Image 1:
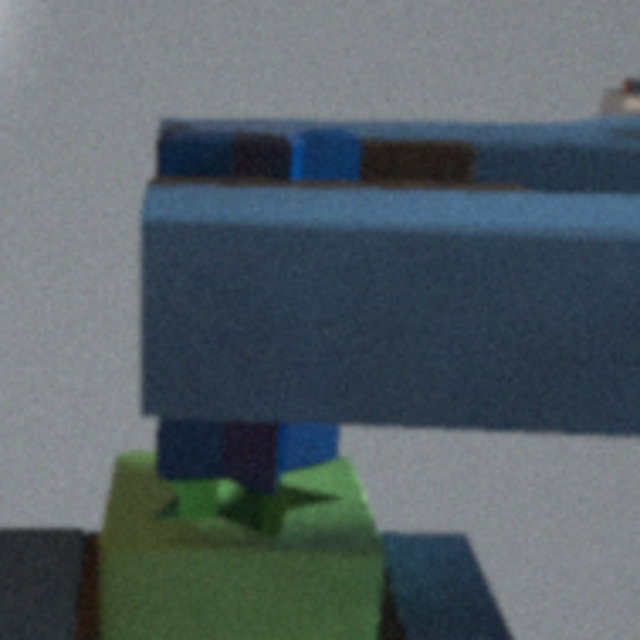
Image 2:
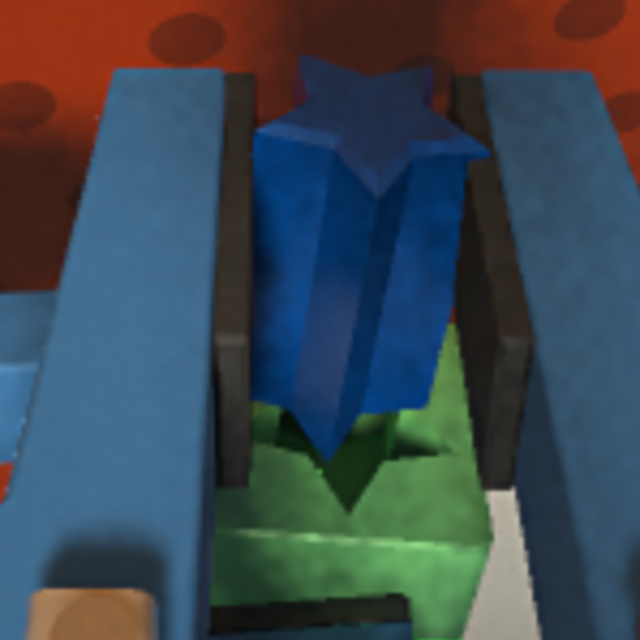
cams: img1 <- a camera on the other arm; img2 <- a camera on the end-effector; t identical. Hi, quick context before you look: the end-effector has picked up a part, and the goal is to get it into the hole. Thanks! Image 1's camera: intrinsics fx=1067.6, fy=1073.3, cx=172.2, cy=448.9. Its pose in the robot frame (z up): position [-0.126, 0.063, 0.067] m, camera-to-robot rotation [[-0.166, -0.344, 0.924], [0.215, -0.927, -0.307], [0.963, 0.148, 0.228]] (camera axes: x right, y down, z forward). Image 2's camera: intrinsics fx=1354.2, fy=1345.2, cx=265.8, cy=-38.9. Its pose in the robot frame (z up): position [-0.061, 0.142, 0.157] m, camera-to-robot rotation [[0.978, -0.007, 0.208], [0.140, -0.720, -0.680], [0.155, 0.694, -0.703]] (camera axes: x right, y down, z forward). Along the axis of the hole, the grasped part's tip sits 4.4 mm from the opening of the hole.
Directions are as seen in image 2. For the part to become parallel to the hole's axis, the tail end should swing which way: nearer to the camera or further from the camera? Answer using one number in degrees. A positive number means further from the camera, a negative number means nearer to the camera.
0
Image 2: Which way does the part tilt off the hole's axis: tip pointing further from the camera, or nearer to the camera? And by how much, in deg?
0°
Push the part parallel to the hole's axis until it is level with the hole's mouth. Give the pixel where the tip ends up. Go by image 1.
(236, 505)
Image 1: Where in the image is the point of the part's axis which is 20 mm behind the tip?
(245, 259)
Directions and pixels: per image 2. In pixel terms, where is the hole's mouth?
(343, 415)
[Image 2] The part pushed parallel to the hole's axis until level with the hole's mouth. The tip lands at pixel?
(317, 411)
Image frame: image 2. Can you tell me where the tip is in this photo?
(322, 379)
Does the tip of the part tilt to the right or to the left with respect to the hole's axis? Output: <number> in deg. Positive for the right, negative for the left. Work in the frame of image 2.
0
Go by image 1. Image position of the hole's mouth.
(237, 495)
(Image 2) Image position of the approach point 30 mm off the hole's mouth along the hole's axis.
(393, 171)
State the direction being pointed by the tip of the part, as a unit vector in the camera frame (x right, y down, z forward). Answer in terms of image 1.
[-0.01, 0.94, 0.35]
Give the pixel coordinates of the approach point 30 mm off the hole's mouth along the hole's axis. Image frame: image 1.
(249, 193)
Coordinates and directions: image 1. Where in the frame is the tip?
(238, 464)
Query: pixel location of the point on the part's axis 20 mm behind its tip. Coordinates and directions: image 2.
(352, 217)
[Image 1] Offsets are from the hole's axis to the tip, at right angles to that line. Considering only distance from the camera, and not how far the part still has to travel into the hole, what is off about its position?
It is too close to the camera
